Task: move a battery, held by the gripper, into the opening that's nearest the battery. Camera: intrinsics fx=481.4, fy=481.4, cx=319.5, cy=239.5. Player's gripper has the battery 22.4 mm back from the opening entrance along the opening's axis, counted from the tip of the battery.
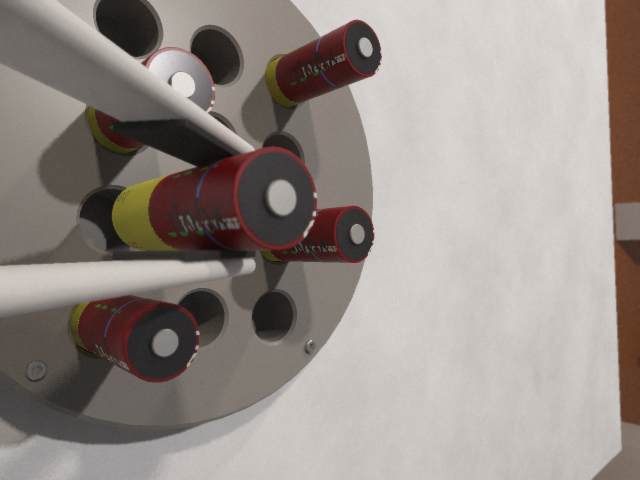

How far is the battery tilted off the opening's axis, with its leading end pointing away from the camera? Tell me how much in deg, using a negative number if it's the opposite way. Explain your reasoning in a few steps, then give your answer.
If it were straight, the battery would be seen about 21° from end-on
It's seen about 21° from end-on
Its rear end leans 21 - 21 = 0°
So: 0
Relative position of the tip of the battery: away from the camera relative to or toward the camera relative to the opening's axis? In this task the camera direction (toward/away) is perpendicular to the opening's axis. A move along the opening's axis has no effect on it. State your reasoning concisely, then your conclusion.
Leading end at [146, 216], opening at [114, 220]
Gap along the axis ≈ 22.4 mm
Pushed straight in, it lands at [121, 220]
Its miss has a component of 6.9 px away from the camera
Scale that way ≈ 2.97 px/mm
Offset = 6.9 / 2.97 = 2.3 mm
So: away
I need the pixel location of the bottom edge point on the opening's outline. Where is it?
[120, 251]
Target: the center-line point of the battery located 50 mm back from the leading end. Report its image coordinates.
[228, 205]
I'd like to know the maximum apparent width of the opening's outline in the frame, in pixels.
66 px
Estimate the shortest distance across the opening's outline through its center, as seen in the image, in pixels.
63 px
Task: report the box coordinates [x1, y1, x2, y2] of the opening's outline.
[80, 188, 146, 252]
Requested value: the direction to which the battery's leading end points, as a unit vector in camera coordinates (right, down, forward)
[-0.65, 0.02, 0.76]
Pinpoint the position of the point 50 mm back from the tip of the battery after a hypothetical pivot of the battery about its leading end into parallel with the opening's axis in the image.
[228, 205]
